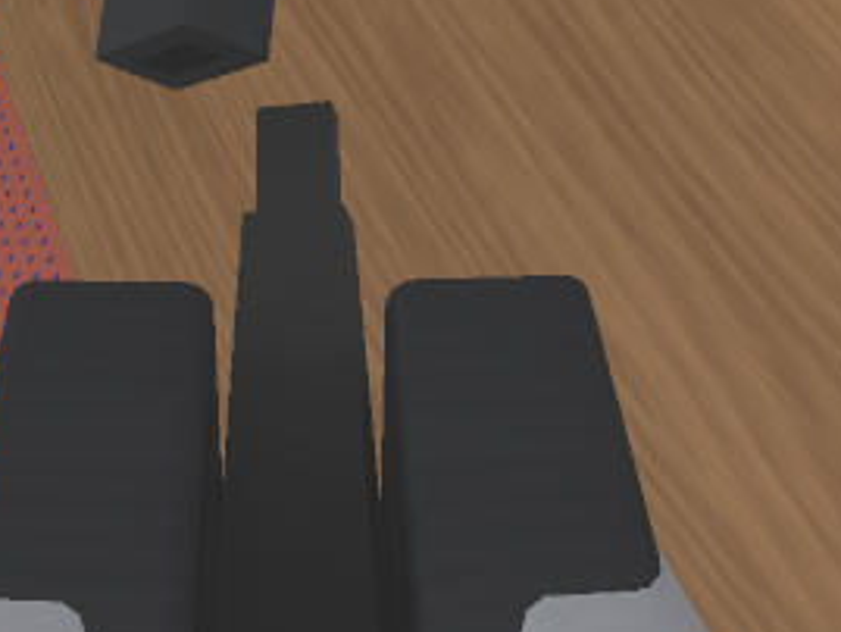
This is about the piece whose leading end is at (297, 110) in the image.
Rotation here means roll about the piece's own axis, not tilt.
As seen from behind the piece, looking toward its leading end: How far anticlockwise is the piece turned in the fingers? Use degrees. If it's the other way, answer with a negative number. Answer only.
11.7
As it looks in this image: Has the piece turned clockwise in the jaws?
No
